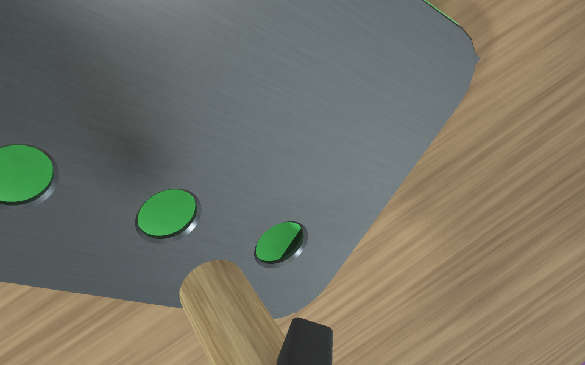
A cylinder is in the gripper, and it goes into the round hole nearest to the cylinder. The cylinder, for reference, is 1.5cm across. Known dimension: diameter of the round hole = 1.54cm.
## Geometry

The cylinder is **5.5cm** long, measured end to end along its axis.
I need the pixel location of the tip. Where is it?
(212, 288)
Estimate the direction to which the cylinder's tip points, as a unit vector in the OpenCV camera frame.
[-0.43, -0.44, 0.79]
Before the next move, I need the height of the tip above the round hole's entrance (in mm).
27
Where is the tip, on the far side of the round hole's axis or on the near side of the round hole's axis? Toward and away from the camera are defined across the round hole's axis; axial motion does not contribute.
far side
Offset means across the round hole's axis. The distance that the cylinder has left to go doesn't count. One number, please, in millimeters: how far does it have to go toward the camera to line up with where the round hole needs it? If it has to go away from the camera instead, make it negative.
+1 mm
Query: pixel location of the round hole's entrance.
(169, 216)
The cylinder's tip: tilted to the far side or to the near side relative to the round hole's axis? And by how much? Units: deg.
8° to the far side
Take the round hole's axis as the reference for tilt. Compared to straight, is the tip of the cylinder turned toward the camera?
No
